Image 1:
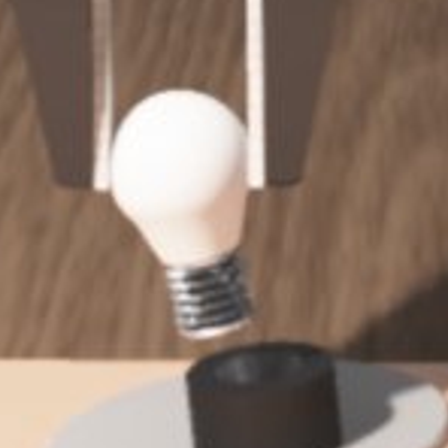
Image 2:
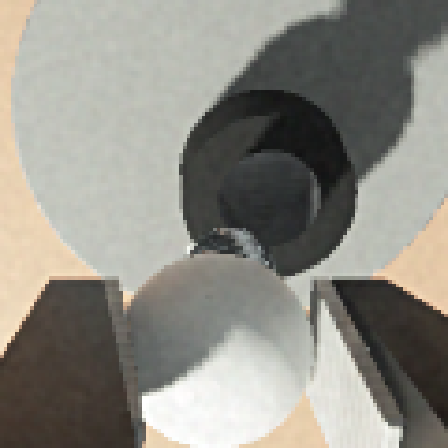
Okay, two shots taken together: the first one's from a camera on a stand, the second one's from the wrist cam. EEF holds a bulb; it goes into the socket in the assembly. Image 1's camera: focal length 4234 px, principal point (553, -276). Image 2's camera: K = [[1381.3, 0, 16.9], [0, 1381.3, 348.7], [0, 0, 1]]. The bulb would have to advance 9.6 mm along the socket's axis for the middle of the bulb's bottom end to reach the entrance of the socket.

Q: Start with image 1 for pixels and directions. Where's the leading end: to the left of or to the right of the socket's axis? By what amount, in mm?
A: left, 5.5 mm
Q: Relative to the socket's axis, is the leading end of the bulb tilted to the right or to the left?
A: right
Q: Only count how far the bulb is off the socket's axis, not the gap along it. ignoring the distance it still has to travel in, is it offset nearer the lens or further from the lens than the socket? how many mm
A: nearer the lens, 5.8 mm
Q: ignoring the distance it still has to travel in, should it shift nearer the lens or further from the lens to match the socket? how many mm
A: further from the lens, 5.8 mm
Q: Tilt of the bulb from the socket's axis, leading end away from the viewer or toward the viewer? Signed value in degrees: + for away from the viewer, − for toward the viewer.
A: -1
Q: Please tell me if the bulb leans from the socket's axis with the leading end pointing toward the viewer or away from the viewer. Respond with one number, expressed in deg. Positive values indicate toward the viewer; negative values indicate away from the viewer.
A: 1
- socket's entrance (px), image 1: (259, 367)
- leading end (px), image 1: (217, 324)
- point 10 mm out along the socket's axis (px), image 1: (252, 305)
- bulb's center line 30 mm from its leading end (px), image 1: (173, 135)
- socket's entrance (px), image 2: (268, 199)
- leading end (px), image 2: (229, 269)
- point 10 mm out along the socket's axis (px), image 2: (274, 225)
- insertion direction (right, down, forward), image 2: [0.09, -0.42, 0.90]
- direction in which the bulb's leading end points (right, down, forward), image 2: [0.20, -0.40, 0.89]
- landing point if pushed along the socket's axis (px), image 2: (226, 242)
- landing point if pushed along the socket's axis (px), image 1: (224, 384)
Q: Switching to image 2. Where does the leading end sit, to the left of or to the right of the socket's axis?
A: left
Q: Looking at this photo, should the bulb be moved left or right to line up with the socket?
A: It should be moved right.
